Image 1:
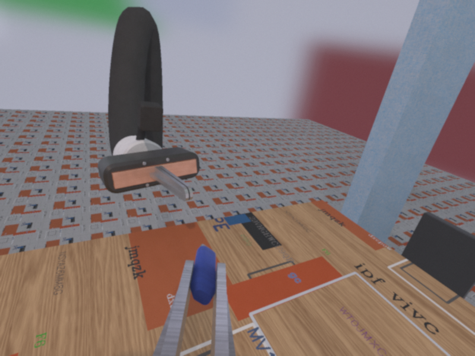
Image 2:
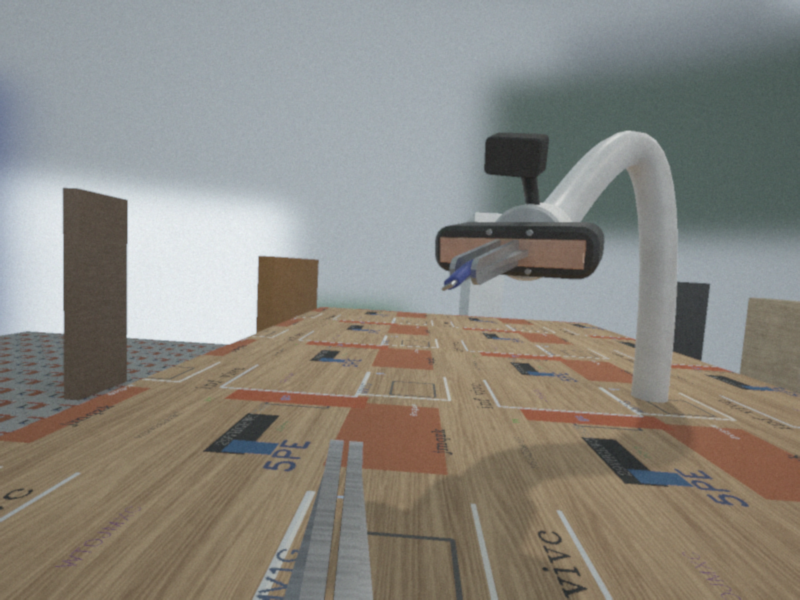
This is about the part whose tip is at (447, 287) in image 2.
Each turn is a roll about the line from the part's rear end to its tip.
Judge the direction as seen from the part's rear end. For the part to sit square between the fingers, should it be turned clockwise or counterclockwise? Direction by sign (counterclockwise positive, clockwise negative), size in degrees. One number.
+29

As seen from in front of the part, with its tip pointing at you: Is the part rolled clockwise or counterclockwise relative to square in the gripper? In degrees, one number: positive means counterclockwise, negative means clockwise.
+29
